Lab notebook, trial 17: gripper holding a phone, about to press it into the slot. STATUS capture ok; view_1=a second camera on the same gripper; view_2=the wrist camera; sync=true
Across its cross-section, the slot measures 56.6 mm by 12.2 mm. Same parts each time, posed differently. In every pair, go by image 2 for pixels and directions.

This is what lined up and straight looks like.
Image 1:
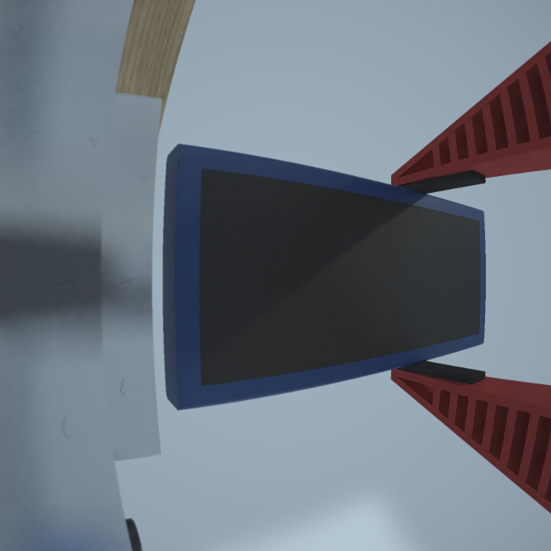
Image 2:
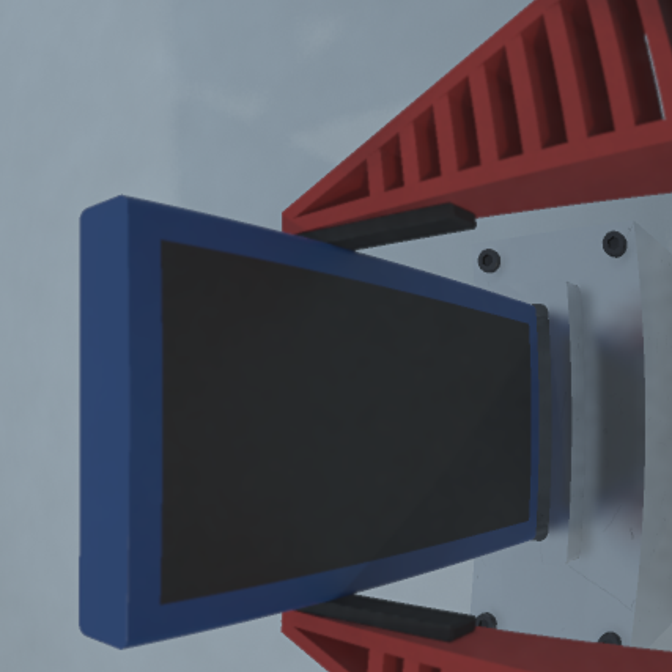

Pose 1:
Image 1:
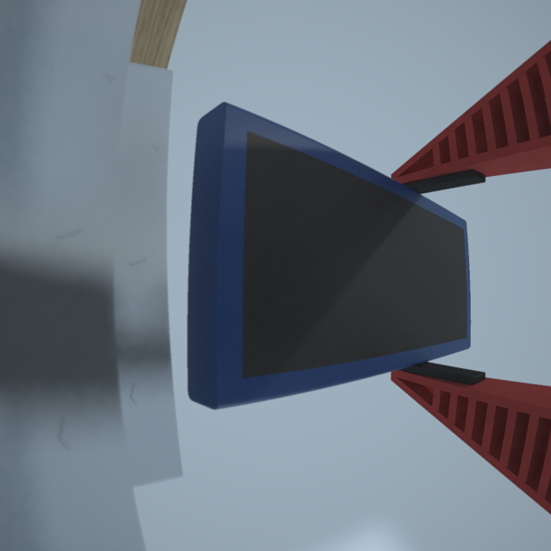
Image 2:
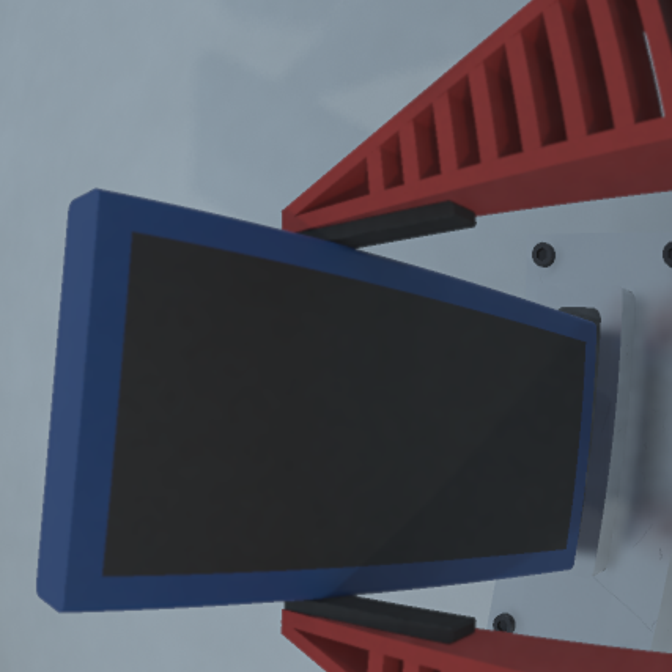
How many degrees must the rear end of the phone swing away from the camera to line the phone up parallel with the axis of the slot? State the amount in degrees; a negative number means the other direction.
-9

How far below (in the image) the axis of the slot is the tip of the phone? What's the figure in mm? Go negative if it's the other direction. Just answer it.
4

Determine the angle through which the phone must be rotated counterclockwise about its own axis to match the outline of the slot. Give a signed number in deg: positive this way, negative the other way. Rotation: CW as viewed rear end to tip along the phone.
-2

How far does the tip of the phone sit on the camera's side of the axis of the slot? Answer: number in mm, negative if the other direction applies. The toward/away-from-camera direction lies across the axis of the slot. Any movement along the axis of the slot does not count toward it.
3
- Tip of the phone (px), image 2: (570, 444)
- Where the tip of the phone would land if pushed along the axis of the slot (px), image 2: (583, 444)

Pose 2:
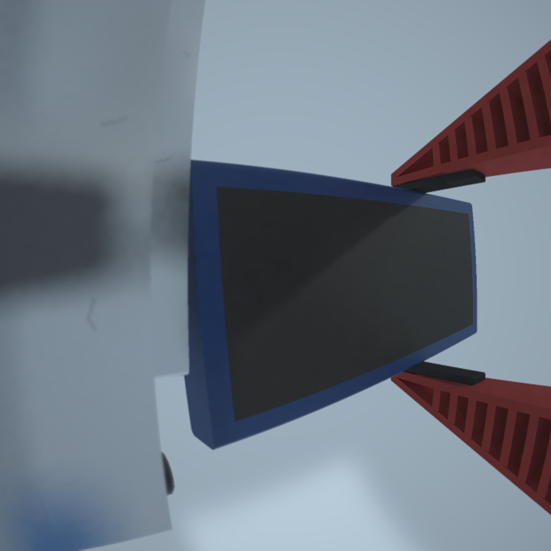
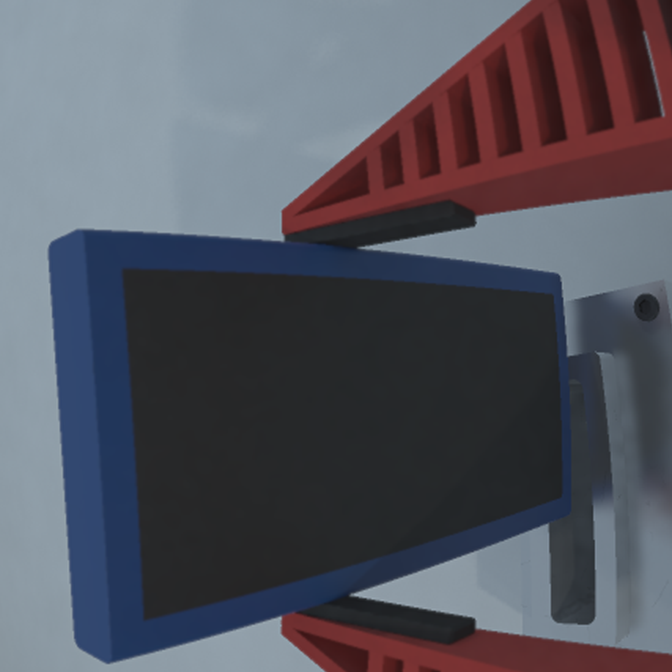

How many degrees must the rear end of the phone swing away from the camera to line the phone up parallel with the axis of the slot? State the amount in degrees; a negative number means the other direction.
-4

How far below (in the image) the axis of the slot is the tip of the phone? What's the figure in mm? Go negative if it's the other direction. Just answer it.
-25

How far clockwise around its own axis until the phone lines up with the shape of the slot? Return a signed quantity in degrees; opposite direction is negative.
-6
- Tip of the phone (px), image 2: (550, 395)
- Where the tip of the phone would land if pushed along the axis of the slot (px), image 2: (558, 395)

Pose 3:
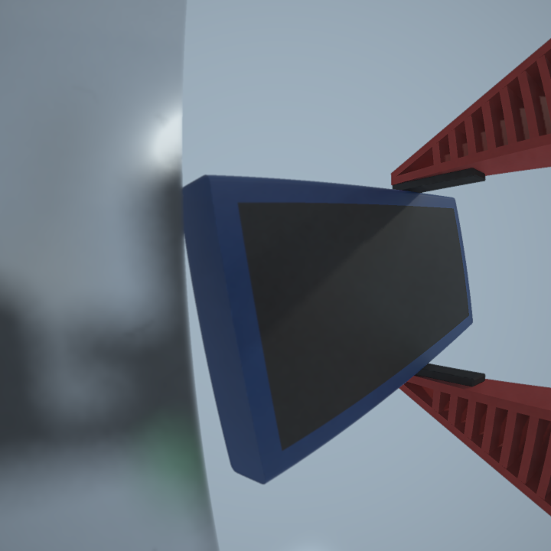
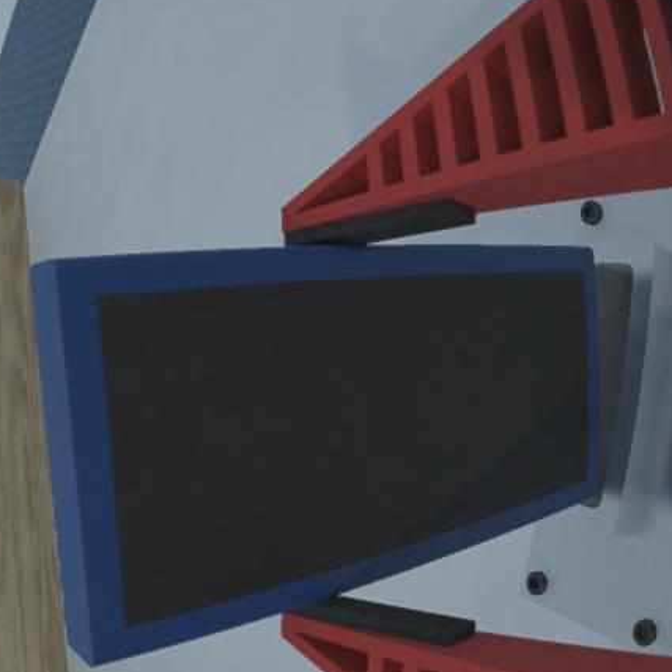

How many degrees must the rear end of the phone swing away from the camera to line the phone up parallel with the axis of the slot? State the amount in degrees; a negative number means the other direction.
4

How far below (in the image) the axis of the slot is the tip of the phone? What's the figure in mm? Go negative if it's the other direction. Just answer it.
-2

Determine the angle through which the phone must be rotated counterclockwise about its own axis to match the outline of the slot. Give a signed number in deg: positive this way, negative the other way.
-4

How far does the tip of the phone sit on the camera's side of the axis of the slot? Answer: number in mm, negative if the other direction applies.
2
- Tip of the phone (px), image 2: (580, 373)
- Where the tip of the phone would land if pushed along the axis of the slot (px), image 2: (608, 377)
